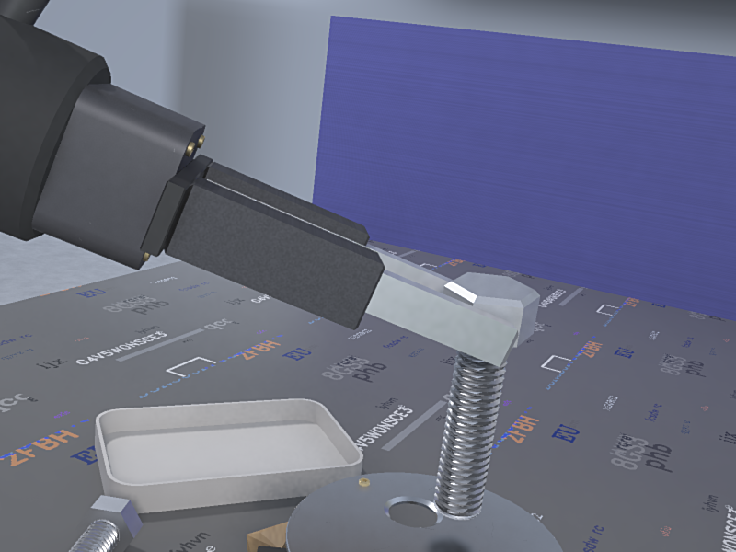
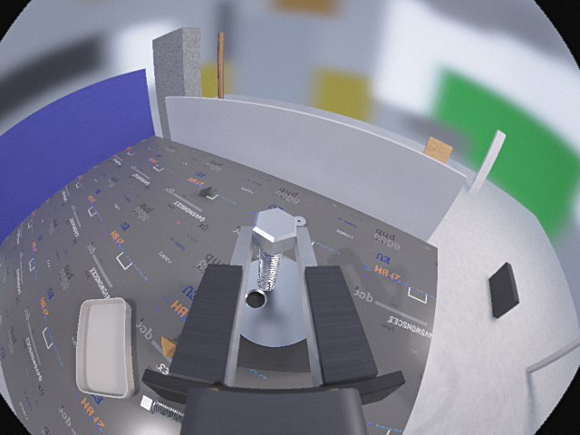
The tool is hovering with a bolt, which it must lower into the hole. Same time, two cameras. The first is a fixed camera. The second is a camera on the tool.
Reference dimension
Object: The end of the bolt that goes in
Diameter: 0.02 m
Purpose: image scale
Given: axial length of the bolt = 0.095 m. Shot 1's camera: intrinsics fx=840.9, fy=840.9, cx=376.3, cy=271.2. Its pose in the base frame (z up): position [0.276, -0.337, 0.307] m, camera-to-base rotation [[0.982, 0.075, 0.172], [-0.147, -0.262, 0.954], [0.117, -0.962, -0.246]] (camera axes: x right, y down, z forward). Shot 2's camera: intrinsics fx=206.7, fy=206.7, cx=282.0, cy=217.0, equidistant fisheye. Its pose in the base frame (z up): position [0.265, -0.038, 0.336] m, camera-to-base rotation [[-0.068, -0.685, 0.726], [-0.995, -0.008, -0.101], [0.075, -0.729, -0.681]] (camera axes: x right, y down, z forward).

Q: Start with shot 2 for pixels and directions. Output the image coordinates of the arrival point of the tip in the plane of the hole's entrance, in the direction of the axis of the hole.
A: (266, 287)
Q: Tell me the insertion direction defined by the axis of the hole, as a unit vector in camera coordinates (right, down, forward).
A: [-0.07, 0.73, 0.68]
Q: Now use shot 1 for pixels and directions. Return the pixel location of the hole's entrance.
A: (413, 511)
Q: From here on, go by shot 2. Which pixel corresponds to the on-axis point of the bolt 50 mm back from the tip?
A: (270, 257)
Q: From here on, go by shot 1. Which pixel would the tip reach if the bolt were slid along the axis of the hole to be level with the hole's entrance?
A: (453, 527)
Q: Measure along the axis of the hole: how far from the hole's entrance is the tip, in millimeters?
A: 9.5 mm
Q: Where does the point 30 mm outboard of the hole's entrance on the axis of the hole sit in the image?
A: (422, 445)
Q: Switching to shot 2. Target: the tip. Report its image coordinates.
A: (266, 283)
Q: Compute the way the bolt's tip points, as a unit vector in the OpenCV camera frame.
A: [-0.14, 0.72, 0.68]
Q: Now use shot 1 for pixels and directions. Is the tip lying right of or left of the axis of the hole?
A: right
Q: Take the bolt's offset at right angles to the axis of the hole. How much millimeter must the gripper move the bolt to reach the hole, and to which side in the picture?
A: 17.2 mm to the left
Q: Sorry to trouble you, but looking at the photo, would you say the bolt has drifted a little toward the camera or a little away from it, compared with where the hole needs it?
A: toward
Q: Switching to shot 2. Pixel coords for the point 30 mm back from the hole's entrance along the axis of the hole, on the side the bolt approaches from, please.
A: (254, 286)
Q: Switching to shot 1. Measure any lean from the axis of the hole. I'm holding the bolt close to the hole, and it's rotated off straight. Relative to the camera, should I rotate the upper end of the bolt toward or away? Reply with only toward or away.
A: away
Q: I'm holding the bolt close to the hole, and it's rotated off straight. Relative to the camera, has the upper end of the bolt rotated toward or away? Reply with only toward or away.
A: toward
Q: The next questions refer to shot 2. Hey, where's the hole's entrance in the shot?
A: (255, 299)
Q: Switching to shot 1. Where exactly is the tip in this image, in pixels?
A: (456, 506)
